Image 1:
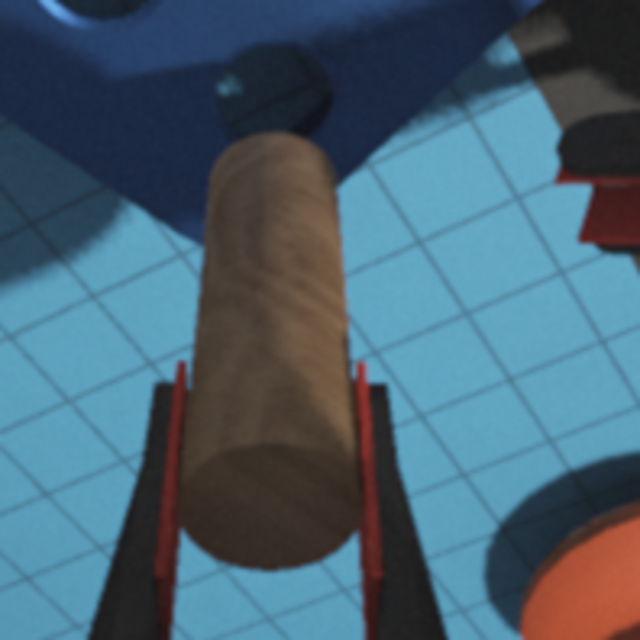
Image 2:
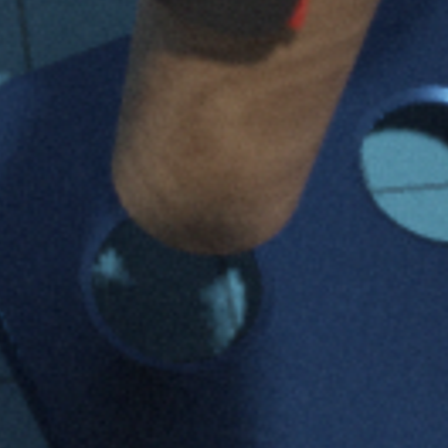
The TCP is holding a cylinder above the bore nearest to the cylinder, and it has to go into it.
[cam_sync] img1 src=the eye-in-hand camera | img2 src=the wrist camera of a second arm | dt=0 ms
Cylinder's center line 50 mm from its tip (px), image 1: (270, 464)
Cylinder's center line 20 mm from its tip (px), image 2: (238, 55)
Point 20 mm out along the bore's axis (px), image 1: (273, 167)
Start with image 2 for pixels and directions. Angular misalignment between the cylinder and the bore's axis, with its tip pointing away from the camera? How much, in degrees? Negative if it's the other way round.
0
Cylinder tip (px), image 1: (273, 187)
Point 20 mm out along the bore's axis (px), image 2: (201, 194)
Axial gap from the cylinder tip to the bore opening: 25.0 mm
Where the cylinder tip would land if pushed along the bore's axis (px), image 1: (274, 100)
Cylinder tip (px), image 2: (206, 170)
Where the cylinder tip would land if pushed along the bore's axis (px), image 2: (176, 279)
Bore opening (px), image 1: (274, 99)
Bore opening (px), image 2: (177, 279)
